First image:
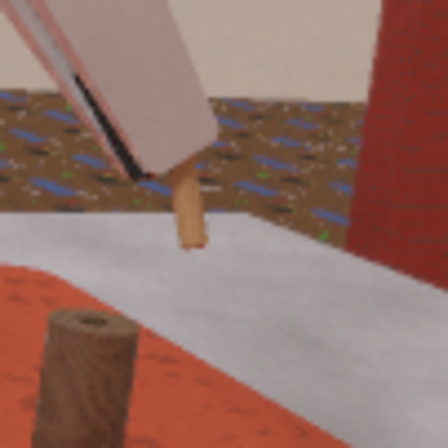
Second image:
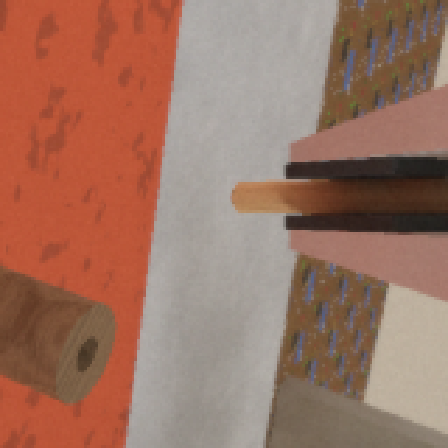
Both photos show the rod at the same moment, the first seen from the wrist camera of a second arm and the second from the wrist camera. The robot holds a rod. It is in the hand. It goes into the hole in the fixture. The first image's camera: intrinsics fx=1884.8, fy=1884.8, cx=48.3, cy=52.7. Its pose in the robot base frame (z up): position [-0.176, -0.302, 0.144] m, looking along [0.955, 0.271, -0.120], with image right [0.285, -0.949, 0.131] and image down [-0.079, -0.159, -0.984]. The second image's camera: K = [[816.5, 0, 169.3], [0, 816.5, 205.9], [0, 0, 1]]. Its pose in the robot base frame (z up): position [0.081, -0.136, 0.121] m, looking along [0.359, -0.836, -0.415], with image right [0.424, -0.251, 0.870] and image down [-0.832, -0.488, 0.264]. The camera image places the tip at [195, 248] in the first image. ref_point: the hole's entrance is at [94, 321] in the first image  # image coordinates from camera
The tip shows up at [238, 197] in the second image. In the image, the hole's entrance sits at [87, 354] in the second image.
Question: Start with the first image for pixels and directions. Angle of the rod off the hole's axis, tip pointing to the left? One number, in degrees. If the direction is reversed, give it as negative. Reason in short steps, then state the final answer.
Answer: Tip at [195, 248]
10 mm back along its center line: [185, 189]
If it were straight, that would be at [203, 190]
The difference has a component of 17.9 px to the left
At about 5.95 px/mm, that's 17.9 / 5.95 = 3.0 mm
Its rear end leans asin(3.0 / 10) = 17° that way, so its tip points to the right
Answer: -17
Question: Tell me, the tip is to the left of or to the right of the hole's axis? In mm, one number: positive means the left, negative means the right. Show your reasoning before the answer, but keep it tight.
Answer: Tip at [195, 248], hole at [94, 321]
Gap along the axis ≈ 7.0 mm
Pushed straight in, it lands at [189, 288]
Its miss has a component of 89.2 px to the right
Scale that way ≈ 6.21 px/mm
Offset = 89.2 / 6.21 = 14.4 mm
Answer: -14.4
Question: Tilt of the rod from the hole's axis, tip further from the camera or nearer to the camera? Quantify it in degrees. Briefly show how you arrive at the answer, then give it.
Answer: If it were straight, the rod would be seen about 78° from end-on
It's seen about 88° from end-on
Its rear end leans 88 - 78 = 10° further from the camera, so its tip points nearer to the camera
Answer: Nearer, 10 degrees
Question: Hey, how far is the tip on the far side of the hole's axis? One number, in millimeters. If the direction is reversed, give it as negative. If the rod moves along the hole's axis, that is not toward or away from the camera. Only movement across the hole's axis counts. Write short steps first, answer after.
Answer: The first image: tip at [195, 248], hole at [94, 321]
The second image: tip at [238, 197], hole at [87, 354]
Let g be the gap along the axis, d the offset away from the first image's camera, and s the offset to the right in the first image
s ≈ 14.4 mm
In the first image it looks 14.5 mm out along the axis: 0.97 g + 0.25 d - 0.01 s = 14.5
In the second image it looks -30.9 mm across the axis (down is positive): -1.0 d - 0.02 s = -30.9
Solving: g = 7.2 mm, d = 30.6 mm
Answer: 30.6
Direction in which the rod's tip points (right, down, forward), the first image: [0.16, 0.98, -0.08]
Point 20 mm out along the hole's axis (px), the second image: [217, 407]
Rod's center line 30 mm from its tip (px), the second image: [426, 195]
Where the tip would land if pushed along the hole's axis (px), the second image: [198, 186]
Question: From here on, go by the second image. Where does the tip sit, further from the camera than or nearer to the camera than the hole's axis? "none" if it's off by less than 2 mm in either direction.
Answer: Further
